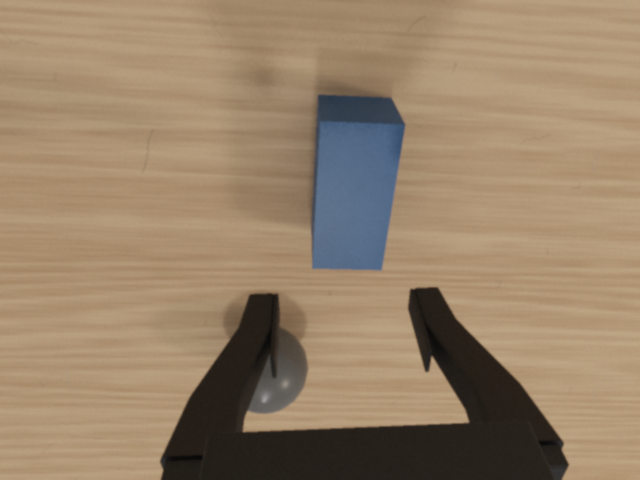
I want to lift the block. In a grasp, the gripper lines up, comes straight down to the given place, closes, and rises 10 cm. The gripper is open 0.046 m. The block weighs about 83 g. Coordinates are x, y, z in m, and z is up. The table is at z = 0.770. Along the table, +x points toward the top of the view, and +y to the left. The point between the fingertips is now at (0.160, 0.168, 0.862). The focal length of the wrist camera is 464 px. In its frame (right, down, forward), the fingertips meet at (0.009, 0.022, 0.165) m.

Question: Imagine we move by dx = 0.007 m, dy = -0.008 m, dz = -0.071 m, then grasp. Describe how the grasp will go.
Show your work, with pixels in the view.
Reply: Open fingertips: (301, 190) and (398, 187)
Their height above the table: 0.021 m
Way in: clear.
The fingers overlap it by 0.014 m from their tips.
Width at the pads: 0.034 m
Once gripped, the pads press on it head-on.
Weight: about 83 g
Center of mass: (350, 185), 0.001 m horizontally from the middle of where it's gripped
The pads can hold that.
Answer: It's held firmly, and lifts cleanly.
